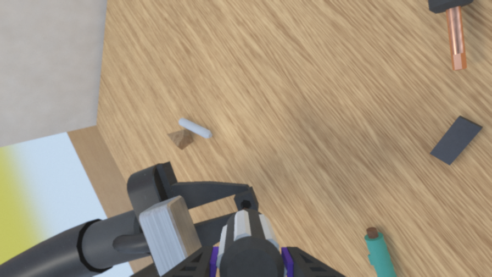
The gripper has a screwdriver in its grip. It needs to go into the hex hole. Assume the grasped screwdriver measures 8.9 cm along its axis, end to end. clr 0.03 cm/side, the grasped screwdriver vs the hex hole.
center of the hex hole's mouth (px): (245,205)
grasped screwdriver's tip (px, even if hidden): (245,212)
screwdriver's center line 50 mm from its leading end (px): (248,237)
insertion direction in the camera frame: [0.05, -0.02, 1.00]
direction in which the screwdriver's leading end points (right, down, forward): [-0.03, 0.01, 1.00]
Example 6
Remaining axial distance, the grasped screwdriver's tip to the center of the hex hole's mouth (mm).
Unclear from nearly end-on: probably 0 to 20 mm. A look from the side would help.
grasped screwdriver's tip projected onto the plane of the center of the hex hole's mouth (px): (246,208)
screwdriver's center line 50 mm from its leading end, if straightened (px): (240,240)
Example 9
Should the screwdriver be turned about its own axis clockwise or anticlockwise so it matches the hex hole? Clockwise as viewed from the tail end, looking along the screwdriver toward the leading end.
anticlockwise
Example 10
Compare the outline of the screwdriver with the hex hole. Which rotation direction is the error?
Clockwise
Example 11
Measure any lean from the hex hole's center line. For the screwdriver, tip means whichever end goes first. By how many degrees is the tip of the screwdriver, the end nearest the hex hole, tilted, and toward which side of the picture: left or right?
5° to the left
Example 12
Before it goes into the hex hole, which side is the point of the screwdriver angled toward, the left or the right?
It's angled toward the left.
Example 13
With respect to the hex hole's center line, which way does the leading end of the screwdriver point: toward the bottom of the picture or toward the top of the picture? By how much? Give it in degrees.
down, 2 degrees
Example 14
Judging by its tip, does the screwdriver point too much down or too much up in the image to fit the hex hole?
down
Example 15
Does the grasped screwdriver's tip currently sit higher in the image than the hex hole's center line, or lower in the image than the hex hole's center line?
lower
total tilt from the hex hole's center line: 5 degrees
